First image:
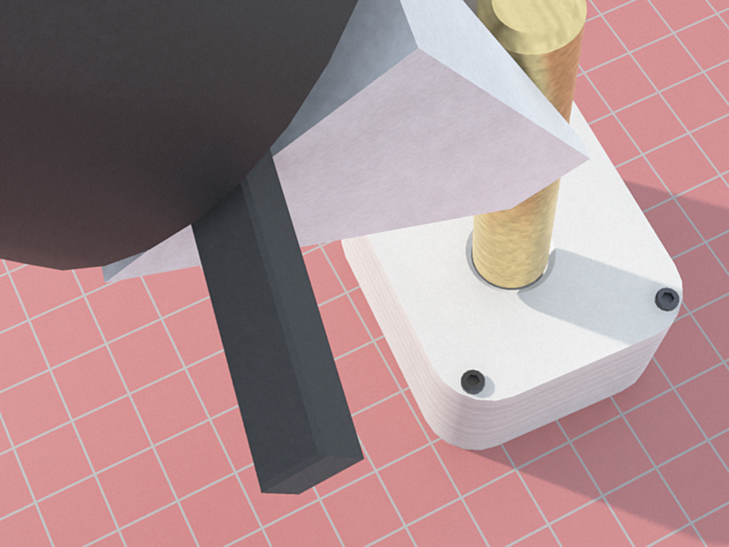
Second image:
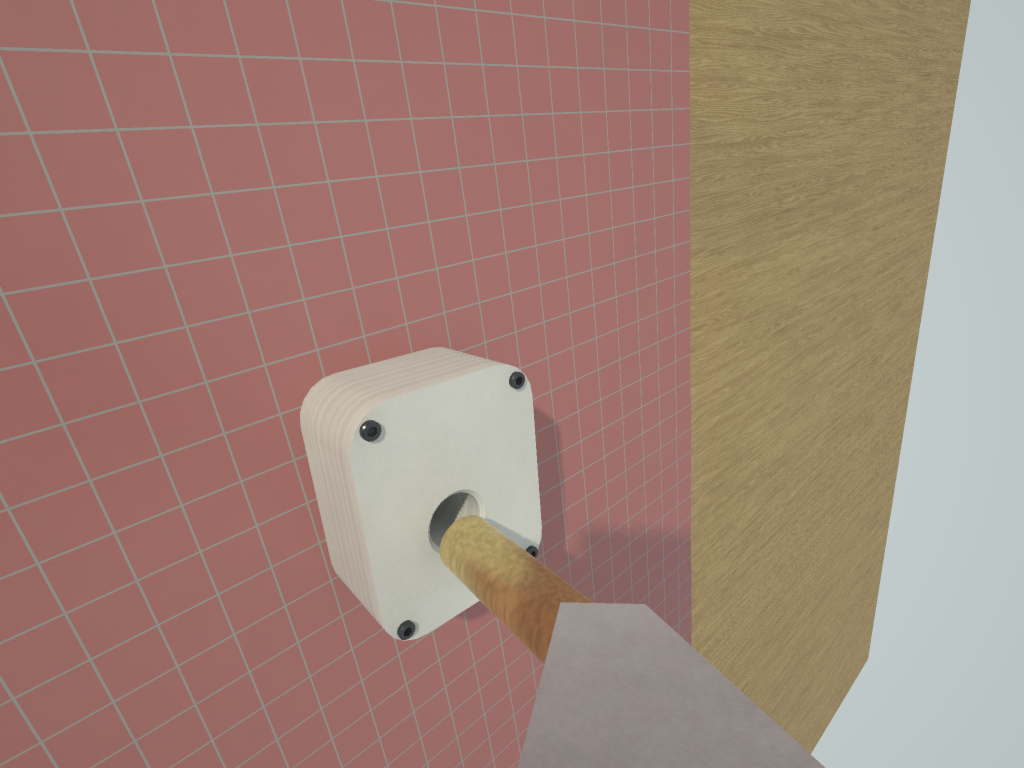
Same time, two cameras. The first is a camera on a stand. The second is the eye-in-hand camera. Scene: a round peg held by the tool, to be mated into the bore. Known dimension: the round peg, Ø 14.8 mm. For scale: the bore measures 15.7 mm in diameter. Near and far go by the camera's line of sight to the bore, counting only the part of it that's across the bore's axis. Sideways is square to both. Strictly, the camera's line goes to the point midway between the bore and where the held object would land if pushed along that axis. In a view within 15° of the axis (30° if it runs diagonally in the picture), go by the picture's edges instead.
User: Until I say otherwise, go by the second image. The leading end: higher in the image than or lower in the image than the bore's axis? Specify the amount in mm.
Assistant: lower, 3 mm
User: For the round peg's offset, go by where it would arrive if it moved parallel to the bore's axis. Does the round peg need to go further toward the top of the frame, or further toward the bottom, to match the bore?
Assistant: Further toward the top
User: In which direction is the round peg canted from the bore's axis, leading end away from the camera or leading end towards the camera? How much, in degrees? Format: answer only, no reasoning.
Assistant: away, 3 deg
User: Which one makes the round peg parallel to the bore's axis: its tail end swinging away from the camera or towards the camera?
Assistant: away
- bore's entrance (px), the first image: [510, 252]
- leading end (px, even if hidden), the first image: [510, 257]
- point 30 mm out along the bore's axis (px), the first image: [529, 176]
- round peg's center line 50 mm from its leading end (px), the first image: [521, 124]
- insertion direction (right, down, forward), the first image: [0.00, 0.43, 0.90]
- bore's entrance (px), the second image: [458, 522]
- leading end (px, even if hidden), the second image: [461, 539]
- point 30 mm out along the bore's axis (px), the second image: [536, 576]
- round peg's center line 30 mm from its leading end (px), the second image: [533, 602]
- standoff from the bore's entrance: 4 mm
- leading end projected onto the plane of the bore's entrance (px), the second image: [453, 533]
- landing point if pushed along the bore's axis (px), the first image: [508, 265]
